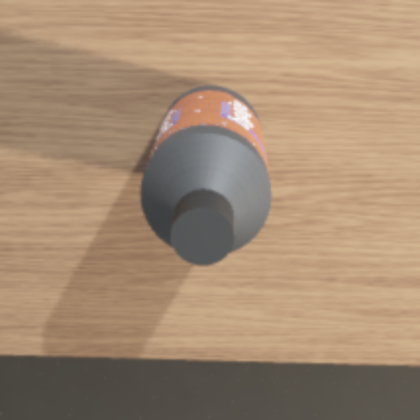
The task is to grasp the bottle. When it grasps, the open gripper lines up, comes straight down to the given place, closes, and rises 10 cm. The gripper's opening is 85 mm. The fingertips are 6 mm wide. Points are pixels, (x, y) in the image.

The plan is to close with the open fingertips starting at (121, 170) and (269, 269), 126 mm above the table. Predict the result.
It's held firmly, and lifts cleanly.
